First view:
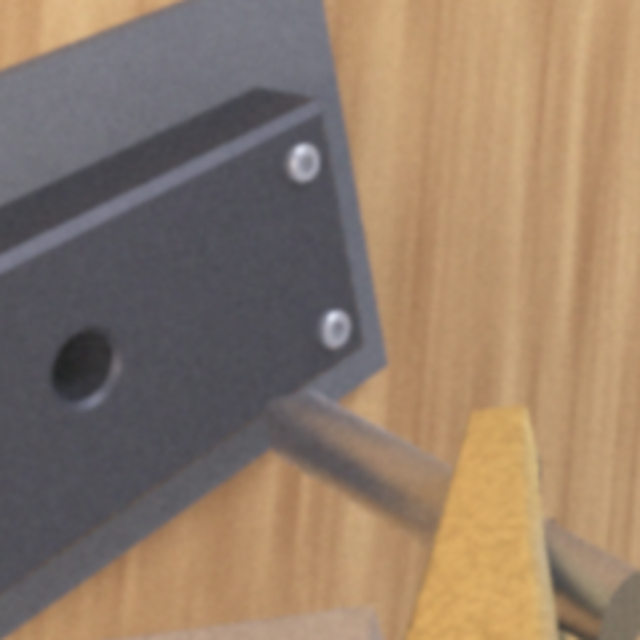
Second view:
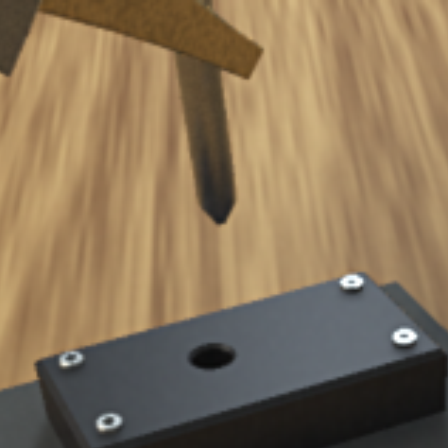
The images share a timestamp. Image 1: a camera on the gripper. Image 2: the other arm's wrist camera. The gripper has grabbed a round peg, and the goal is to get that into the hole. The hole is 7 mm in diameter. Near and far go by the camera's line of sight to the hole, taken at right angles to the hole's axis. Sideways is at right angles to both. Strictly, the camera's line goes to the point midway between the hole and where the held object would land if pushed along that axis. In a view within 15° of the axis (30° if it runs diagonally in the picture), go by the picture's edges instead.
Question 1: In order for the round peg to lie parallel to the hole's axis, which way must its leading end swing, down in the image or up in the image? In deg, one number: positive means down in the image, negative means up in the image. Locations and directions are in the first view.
6
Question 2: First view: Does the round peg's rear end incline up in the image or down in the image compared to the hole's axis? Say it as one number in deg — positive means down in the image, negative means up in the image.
6
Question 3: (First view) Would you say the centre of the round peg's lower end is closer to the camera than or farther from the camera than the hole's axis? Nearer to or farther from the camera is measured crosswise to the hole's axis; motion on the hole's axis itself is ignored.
Farther
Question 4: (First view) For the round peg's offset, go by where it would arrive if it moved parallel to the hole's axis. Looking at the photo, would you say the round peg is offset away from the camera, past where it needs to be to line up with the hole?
Yes
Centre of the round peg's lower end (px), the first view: [272, 410]
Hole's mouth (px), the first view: [86, 368]
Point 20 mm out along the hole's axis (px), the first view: [215, 421]
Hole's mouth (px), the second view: [212, 356]
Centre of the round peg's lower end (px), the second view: [220, 221]
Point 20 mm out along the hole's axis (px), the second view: [198, 245]
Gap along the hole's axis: 23 mm
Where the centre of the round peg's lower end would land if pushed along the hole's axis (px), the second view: [234, 350]
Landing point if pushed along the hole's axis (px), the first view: [120, 350]
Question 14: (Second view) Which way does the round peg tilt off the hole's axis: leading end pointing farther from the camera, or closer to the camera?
Farther
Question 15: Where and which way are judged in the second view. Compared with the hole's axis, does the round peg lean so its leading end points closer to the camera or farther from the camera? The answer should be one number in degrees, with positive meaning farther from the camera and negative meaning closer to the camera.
6
